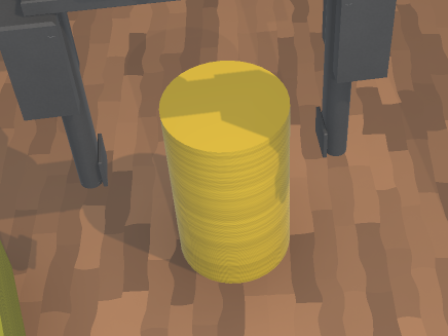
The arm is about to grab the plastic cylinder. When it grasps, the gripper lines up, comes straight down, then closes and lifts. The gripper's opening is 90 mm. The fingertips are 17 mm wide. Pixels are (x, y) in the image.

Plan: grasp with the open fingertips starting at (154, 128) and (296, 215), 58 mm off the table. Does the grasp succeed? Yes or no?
Yes
